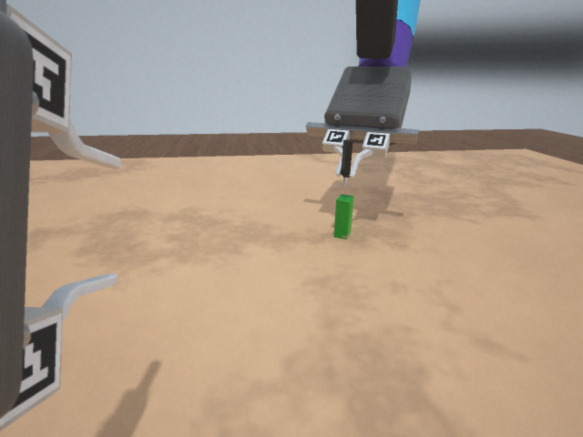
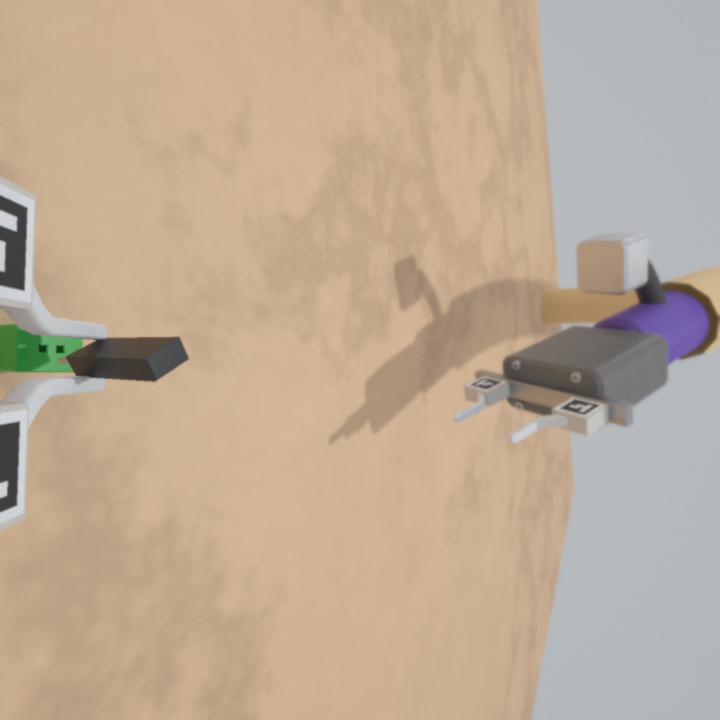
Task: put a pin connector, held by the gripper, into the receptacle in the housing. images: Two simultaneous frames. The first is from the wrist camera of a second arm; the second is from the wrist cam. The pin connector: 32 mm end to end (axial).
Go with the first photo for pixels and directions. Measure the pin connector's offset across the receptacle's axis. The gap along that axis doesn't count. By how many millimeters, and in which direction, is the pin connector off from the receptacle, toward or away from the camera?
1.1 mm away from the camera
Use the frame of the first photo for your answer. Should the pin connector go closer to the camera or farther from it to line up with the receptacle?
Closer
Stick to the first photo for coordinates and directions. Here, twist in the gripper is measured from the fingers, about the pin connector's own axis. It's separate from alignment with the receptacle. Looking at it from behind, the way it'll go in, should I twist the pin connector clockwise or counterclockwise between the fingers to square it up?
clockwise
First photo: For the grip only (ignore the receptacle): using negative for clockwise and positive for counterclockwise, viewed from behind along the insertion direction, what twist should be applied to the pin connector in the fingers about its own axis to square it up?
-30°
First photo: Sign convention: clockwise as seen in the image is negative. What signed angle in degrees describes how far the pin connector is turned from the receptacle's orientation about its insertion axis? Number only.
30
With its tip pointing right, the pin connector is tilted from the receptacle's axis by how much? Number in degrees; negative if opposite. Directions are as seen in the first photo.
0
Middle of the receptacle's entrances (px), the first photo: (345, 197)
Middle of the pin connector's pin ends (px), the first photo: (344, 185)
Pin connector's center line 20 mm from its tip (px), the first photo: (346, 158)
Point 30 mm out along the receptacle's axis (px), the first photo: (348, 156)
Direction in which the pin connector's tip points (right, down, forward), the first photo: [-0.01, 0.91, 0.41]
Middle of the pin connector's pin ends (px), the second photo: (68, 356)
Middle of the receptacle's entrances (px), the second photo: (52, 349)
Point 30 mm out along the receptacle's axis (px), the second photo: (135, 349)
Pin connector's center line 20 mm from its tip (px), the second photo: (125, 357)
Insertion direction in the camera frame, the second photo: [-0.85, -0.01, 0.53]
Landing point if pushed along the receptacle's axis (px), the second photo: (47, 356)
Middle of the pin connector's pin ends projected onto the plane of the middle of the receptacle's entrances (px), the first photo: (343, 196)
